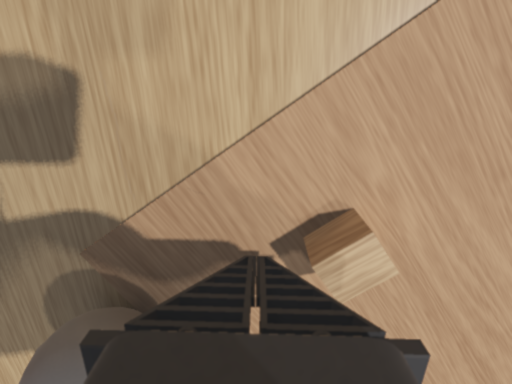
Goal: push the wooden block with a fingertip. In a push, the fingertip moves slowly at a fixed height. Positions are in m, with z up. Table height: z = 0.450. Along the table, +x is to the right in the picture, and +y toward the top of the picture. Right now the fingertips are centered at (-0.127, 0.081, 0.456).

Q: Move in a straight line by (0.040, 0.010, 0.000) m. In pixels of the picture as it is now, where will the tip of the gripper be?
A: (349, 241)

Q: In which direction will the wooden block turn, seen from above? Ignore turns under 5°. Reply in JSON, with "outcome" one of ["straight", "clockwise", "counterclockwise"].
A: {"outcome": "clockwise"}
